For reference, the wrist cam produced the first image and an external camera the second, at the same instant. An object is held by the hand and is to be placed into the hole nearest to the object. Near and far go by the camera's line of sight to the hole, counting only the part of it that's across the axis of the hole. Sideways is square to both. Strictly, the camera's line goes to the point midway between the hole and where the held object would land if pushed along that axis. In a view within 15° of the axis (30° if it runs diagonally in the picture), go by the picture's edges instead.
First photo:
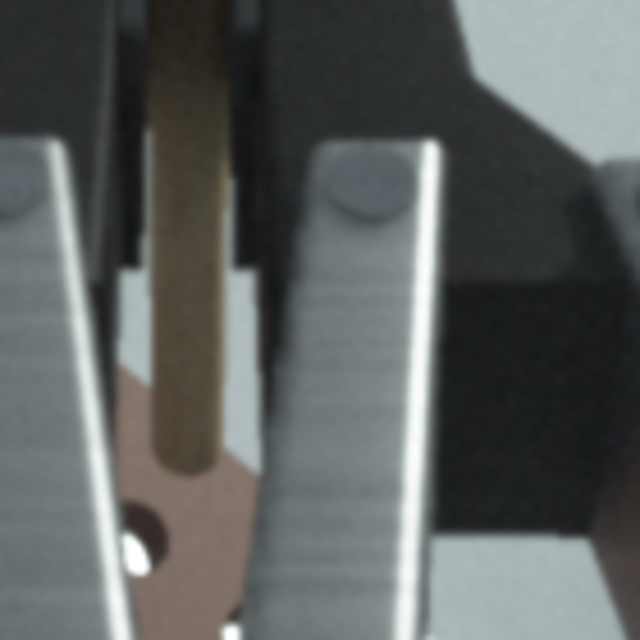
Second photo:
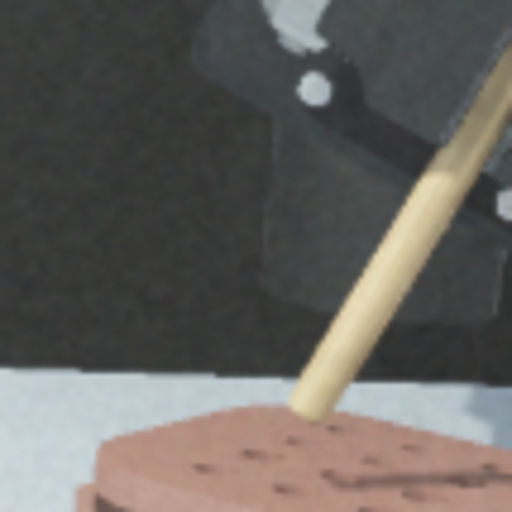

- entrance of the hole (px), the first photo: (135,535)
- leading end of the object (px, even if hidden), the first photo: (187,450)
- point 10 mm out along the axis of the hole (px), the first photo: (190,466)
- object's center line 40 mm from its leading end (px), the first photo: (188,45)
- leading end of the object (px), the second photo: (305,414)
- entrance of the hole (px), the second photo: (296,490)
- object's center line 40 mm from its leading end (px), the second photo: (475,134)
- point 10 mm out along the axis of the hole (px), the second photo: (304,410)
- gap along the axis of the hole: 9.8 mm
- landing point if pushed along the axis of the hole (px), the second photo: (296,493)
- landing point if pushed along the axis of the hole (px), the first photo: (135,518)
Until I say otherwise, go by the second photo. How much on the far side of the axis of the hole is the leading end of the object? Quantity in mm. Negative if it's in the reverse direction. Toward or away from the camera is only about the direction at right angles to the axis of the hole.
-1.3
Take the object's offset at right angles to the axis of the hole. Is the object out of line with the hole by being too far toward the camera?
Yes
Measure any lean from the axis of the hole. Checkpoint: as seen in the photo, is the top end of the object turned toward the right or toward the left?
right
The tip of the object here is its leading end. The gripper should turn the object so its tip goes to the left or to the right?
So the tip goes to the right.
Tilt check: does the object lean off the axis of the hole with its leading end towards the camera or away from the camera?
away
